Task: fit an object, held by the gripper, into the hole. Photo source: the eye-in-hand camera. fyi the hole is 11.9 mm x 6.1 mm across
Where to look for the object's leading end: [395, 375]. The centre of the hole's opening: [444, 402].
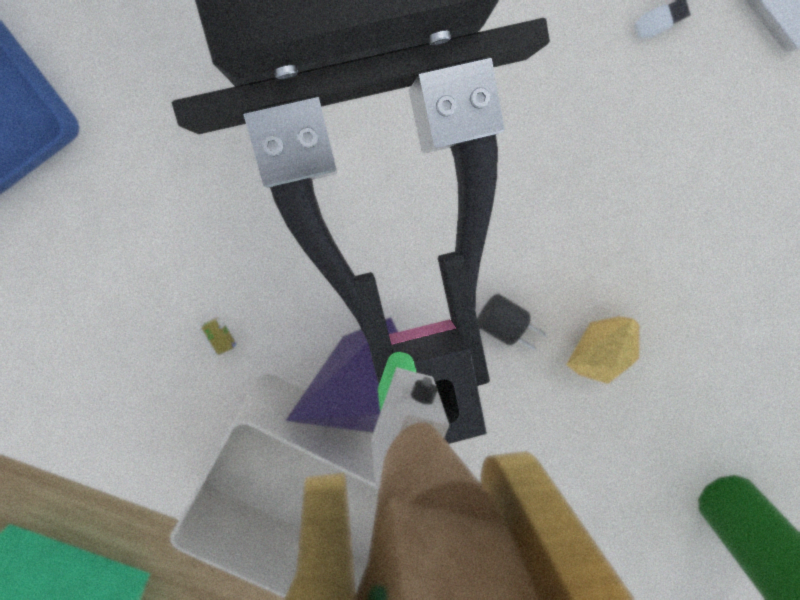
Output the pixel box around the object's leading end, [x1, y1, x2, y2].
[378, 352, 411, 398]

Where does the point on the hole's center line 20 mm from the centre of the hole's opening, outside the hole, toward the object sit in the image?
[463, 445]

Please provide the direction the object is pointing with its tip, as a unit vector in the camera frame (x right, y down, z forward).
[-0.09, -0.30, 0.95]

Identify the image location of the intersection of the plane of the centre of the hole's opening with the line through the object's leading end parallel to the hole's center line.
[390, 358]

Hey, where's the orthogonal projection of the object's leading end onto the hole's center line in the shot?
[453, 422]

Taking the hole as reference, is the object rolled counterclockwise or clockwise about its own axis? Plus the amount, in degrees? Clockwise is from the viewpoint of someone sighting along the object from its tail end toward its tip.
Clockwise, 31°

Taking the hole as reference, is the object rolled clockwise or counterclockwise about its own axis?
Clockwise

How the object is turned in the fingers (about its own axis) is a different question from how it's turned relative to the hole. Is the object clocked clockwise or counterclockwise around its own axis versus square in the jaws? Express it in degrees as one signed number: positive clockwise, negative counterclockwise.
+21

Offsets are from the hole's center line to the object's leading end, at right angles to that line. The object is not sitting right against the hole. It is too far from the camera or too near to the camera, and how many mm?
Too near to the camera, by 15.5 mm.

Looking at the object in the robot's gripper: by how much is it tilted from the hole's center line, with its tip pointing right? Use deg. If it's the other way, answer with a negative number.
+2

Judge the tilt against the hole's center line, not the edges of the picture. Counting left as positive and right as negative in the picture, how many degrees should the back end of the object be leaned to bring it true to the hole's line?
-2°

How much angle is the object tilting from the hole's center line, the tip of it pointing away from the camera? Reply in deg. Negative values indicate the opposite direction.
-1

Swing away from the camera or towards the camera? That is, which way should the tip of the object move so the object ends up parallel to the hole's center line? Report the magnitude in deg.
Away, 1°
